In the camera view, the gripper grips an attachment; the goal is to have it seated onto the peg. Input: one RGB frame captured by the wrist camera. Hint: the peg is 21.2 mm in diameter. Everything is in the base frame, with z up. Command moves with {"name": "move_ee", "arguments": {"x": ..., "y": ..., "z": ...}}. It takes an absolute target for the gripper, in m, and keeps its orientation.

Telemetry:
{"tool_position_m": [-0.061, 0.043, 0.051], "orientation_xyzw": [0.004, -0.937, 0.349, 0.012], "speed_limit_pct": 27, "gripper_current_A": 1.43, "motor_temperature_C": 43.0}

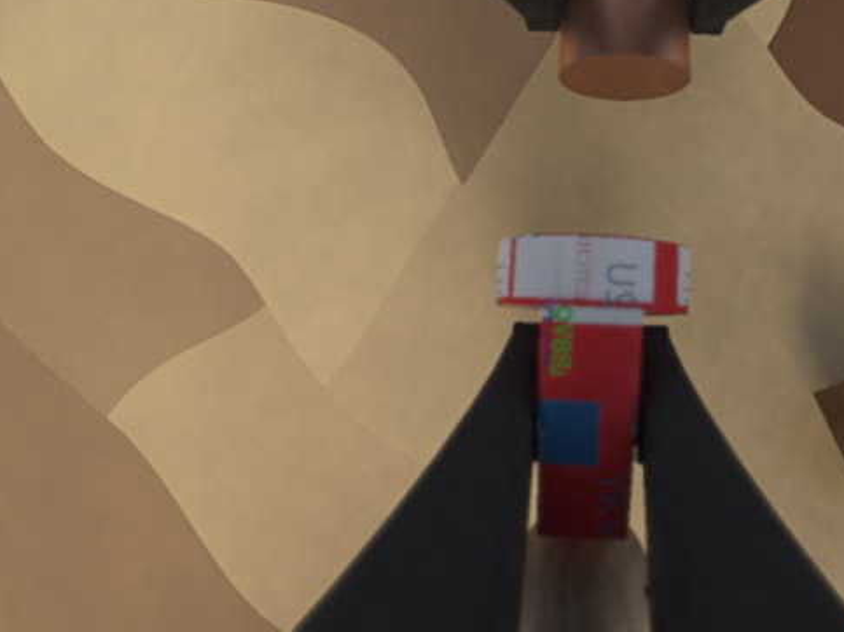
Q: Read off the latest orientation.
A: [0.004, -0.937, 0.349, 0.012]

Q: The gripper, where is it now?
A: [-0.061, 0.043, 0.051]
